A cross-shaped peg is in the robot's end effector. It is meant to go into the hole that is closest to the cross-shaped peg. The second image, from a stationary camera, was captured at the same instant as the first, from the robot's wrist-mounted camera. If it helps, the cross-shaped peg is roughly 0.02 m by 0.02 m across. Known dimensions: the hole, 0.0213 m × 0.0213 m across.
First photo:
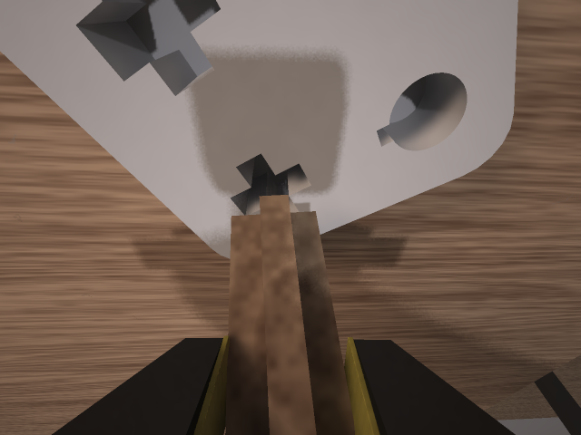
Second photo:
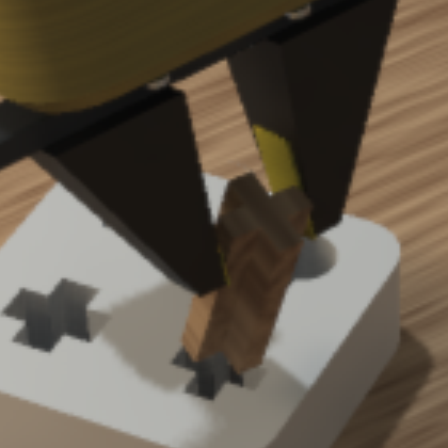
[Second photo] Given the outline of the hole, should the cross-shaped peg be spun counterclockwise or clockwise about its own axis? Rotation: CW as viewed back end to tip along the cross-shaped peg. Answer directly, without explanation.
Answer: counterclockwise

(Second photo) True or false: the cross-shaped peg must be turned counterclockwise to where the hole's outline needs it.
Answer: True

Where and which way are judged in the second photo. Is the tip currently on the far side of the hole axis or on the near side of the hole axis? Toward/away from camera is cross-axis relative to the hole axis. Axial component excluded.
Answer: near side

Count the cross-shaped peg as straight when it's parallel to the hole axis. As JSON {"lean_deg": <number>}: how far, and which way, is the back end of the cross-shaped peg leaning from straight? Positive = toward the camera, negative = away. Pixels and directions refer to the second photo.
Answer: {"lean_deg": 14}

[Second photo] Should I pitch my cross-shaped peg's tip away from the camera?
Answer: No.

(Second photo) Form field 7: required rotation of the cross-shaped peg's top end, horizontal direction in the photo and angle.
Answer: Left, 12°
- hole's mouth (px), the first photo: (270, 191)
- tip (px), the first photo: (274, 220)
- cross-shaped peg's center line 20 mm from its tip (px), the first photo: (280, 301)
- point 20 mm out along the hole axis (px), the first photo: (269, 242)
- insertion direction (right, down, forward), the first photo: [-0.05, -0.64, 0.77]
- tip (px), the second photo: (225, 335)
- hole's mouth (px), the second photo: (219, 366)
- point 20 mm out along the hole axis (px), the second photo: (215, 299)
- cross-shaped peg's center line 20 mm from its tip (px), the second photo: (242, 283)
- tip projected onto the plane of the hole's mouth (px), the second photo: (227, 369)
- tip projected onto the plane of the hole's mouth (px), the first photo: (274, 197)

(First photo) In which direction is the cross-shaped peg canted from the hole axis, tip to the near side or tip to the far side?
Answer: near side

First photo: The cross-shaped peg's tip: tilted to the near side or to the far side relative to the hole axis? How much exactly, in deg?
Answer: near side, 18 degrees
